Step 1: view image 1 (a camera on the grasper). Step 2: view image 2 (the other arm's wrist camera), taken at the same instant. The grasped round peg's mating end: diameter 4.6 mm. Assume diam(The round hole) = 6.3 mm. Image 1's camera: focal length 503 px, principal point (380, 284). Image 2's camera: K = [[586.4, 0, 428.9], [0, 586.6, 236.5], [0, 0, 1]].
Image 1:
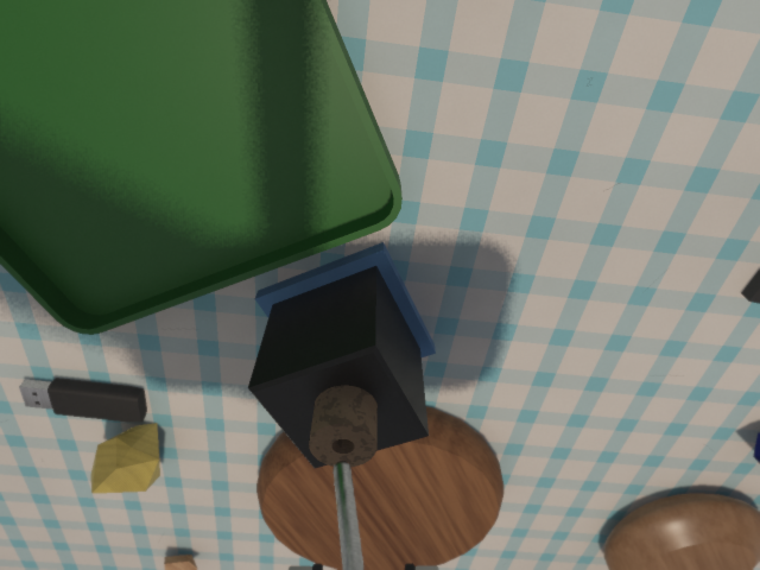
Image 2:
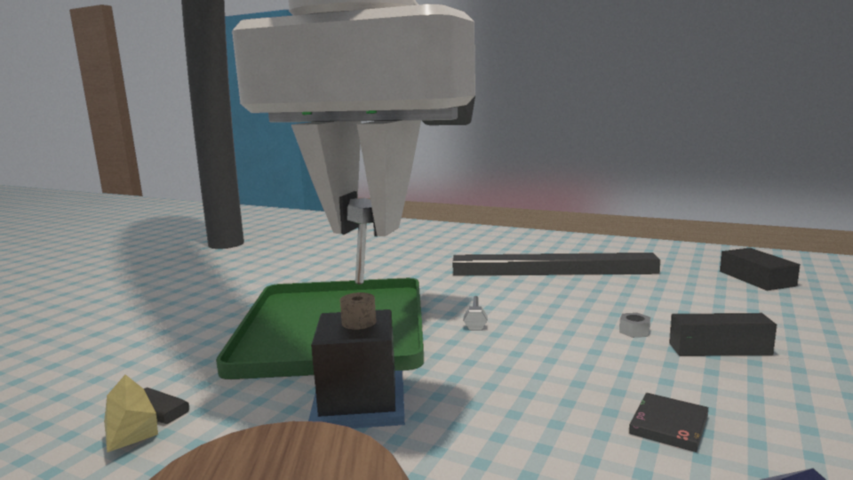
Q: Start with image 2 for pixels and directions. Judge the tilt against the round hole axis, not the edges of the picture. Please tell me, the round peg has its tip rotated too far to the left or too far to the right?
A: Too far to the left.
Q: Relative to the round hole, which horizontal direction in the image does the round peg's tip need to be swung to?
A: Right
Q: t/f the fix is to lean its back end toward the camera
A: false
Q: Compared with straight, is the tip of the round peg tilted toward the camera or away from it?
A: The tip is tilted 7° away from the camera.
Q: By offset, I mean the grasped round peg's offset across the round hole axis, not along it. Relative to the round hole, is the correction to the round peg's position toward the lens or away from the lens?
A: Toward the lens
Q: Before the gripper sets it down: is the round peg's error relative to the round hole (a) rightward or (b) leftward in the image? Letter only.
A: a
